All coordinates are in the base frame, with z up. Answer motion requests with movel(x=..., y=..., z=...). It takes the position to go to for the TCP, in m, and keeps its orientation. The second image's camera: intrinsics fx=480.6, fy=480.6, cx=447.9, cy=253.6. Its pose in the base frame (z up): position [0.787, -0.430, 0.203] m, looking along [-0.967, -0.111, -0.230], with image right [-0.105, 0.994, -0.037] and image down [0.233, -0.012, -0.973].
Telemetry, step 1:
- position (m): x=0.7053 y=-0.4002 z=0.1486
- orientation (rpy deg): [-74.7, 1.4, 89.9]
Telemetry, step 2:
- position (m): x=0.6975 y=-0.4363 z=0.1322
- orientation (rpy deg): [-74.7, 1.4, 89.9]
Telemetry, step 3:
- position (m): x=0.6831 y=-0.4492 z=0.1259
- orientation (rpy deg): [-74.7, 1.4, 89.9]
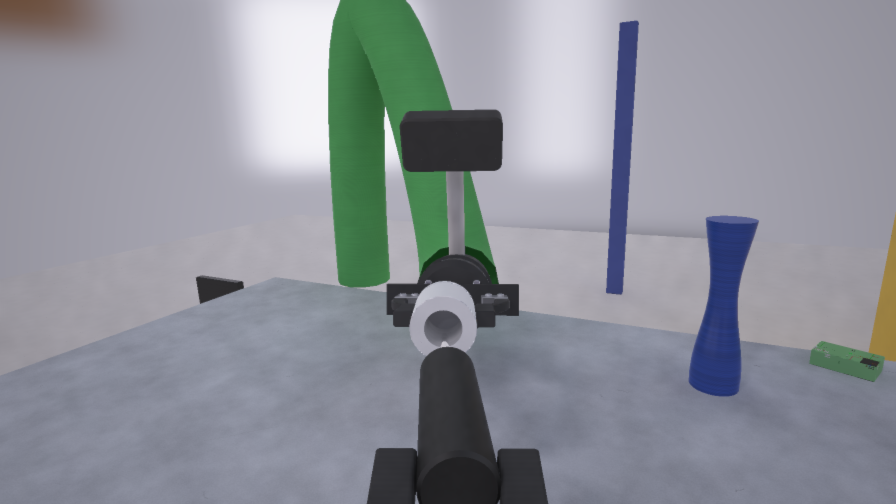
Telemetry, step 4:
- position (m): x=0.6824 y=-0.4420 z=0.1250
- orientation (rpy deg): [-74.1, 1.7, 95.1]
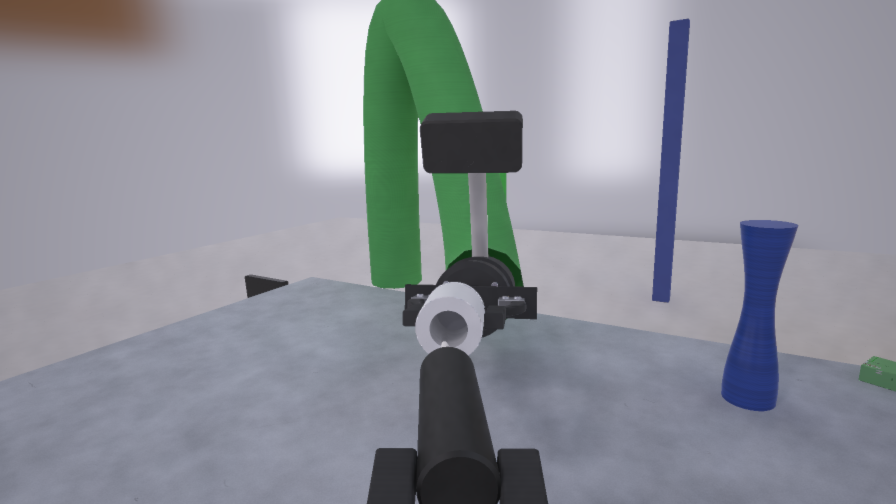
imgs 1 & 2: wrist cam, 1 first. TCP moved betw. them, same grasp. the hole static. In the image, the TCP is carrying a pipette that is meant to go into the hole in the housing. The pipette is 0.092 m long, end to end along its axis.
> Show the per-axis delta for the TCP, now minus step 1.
x=-0.0229 y=-0.0418 z=-0.0236
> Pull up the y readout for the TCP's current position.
-0.4420
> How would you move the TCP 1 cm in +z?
movel(x=0.6824, y=-0.4420, z=0.1350)
